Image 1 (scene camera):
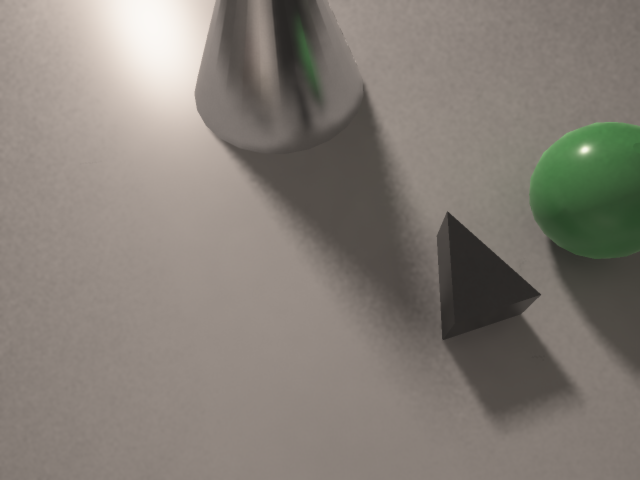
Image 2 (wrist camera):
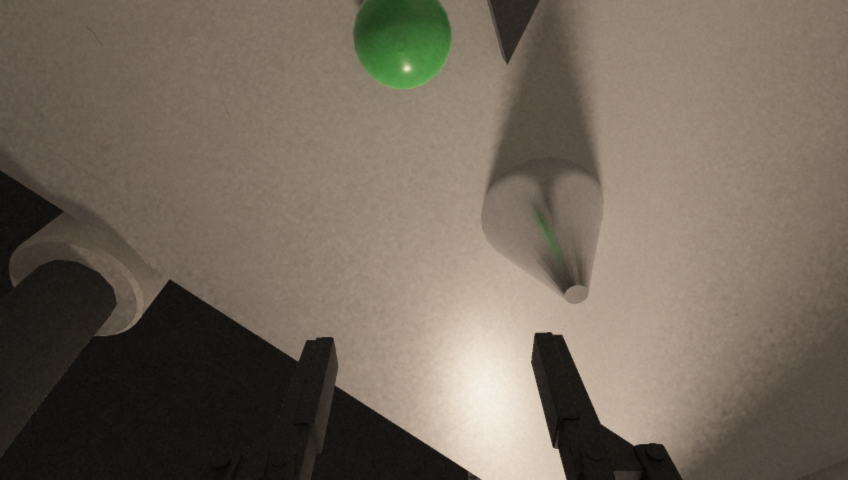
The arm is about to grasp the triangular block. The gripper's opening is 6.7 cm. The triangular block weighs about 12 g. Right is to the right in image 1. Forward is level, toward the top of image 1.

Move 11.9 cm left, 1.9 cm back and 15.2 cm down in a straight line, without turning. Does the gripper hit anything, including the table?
Yes.
